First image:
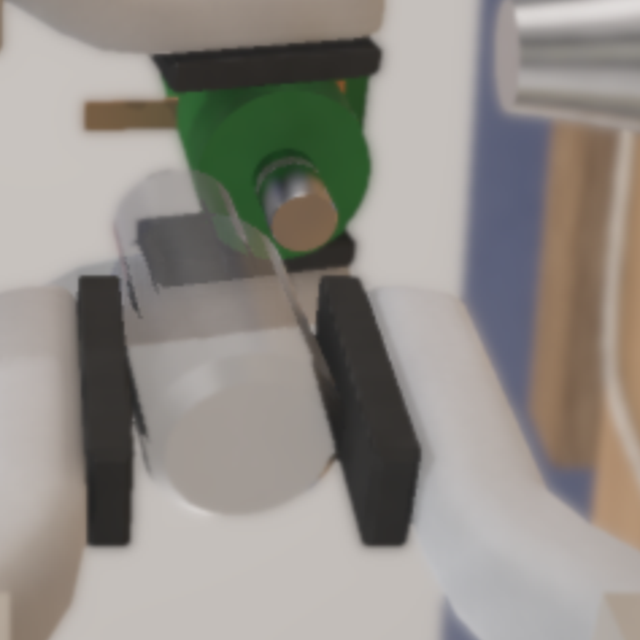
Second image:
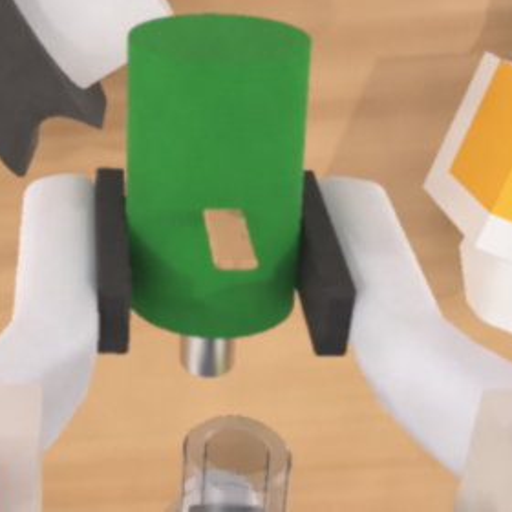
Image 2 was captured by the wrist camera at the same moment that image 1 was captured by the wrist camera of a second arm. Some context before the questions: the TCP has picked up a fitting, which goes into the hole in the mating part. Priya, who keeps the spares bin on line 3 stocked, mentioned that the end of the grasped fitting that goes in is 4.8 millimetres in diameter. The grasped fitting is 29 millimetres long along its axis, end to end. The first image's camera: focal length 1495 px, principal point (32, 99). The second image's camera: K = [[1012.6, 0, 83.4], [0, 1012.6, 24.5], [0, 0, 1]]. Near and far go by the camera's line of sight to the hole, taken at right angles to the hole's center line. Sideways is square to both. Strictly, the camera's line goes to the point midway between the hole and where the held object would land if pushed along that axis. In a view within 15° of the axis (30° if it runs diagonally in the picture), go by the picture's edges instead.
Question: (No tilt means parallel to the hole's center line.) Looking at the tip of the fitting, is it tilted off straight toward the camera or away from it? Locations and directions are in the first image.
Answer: Toward
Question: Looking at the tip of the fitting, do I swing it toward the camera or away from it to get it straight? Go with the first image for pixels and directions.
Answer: Away
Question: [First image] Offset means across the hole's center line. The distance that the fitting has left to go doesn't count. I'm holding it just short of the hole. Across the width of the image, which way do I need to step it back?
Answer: To the left.
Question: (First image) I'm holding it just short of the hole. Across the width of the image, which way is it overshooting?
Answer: To the right.
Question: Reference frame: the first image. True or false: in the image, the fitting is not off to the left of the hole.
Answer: True
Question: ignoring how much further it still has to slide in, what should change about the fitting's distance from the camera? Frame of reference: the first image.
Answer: make it closer
